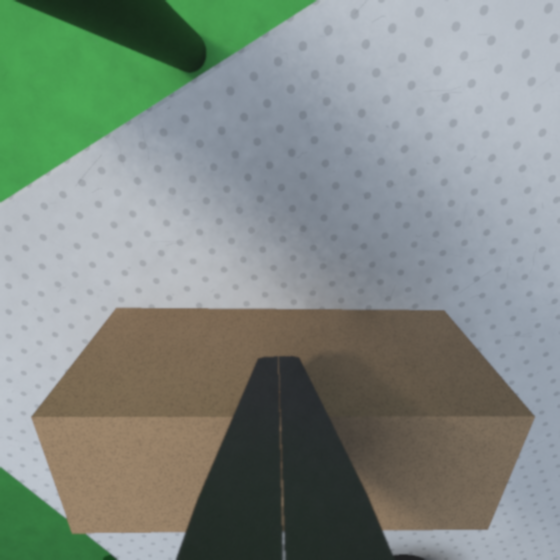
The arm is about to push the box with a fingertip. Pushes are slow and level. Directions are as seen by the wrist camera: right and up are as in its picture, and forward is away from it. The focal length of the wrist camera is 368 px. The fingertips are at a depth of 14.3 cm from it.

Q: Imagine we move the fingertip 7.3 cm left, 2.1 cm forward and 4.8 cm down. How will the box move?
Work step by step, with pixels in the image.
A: The push goes from (278, 360) to (115, 458).
In the image, it goes mostly left.
The center of mass is at (282, 407). Projected to the push's height, it's at (284, 454).
The push's line passes above the center of mass.
Pushing left, above the center of mass, turns it counterclockwise.
Answer: It slides, and turns counterclockwise by about 20° (seen from above).
